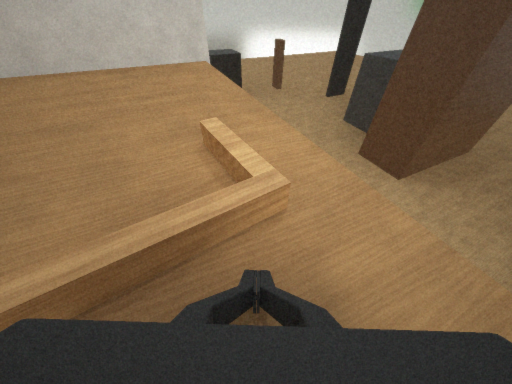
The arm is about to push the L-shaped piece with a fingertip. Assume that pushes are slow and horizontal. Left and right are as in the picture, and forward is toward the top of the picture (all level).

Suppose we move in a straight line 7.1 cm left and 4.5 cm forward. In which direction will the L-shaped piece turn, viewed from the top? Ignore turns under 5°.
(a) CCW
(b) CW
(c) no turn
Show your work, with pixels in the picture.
The push goes from [256, 279] to [157, 215].
In the picture, it goes mostly left.
The center of mass is at [204, 194]. Projected to the push's height, it's at [205, 198].
The push's line passes below the center of mass.
Pushing left, below the center of mass, turns it clockwise.
Answer: b
